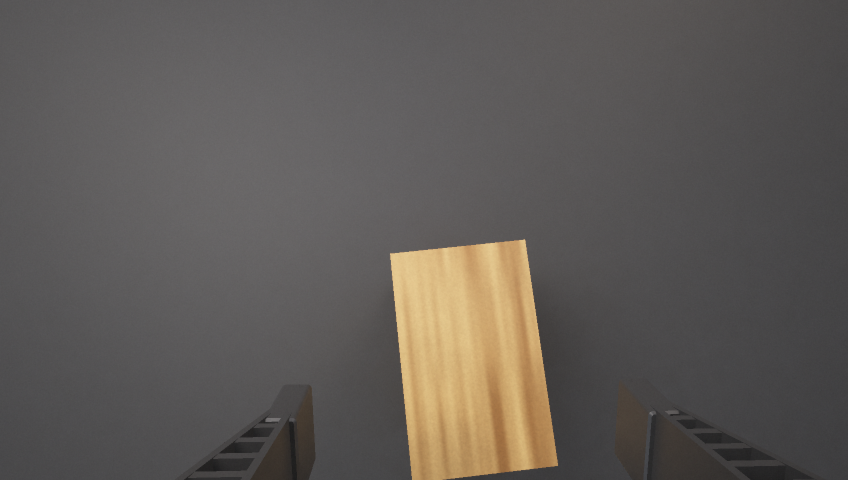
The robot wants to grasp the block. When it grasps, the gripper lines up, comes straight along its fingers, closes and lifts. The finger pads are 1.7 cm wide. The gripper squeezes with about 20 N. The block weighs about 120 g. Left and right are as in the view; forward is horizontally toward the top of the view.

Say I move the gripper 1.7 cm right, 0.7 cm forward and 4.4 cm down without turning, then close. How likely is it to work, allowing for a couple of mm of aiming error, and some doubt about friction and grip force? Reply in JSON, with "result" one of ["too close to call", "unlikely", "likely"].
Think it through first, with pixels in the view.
Open fingertips: (393, 374) and (610, 370)
Their height above the table: 5.4 cm
Way in: clear.
The fingers overlap it by 1.8 cm from their tips.
Width at the pads: 4.4 cm
Once gripped, the pads press on it head-on.
Weight: about 120 g
Center of mass: (461, 350)
The pads can hold that.
Answer: {"result": "likely"}

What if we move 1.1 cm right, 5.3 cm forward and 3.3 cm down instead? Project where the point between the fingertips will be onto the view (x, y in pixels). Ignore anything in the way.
(487, 228)

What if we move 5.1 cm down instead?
(450, 390)
